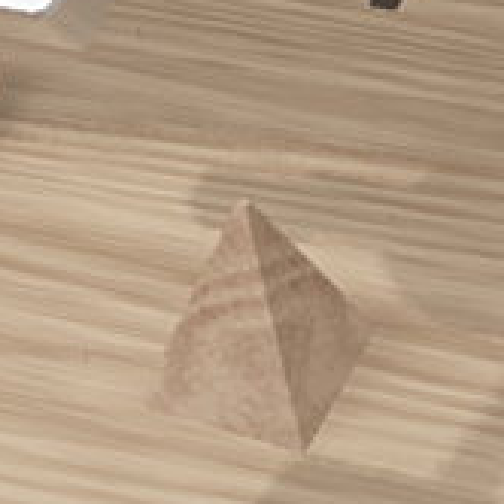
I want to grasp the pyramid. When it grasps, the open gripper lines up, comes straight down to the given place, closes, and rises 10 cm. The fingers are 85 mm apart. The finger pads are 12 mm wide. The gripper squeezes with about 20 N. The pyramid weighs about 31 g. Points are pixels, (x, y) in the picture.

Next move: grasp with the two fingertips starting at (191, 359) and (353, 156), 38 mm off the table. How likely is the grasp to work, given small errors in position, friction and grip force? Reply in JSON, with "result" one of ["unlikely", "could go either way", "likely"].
{"result": "likely"}
